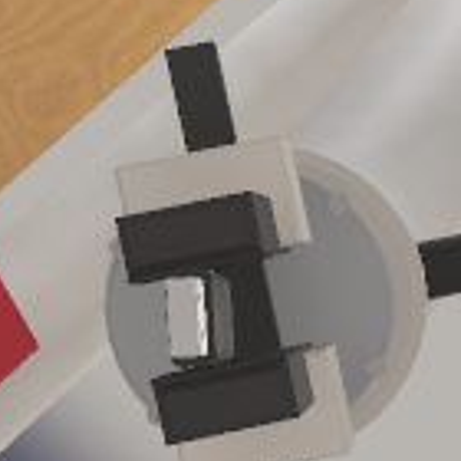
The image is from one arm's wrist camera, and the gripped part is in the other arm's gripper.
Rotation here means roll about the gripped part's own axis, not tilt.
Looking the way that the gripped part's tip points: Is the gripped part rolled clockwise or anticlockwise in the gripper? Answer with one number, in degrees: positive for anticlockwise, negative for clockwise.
8
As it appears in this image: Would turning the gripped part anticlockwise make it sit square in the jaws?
yes
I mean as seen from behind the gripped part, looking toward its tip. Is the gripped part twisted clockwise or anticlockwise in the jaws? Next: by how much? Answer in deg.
anticlockwise, 8°
